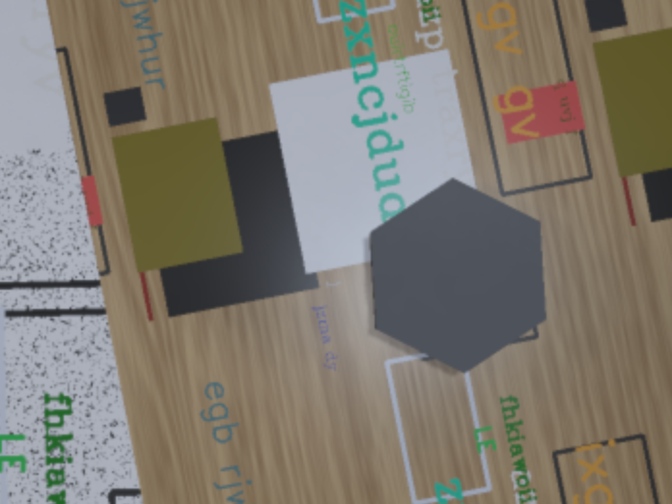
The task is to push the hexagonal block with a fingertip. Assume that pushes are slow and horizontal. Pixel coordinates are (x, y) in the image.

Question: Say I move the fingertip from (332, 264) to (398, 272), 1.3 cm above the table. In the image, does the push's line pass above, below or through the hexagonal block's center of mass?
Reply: Through it

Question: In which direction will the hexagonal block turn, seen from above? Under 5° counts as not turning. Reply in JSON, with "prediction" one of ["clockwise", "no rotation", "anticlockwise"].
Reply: {"prediction": "no rotation"}
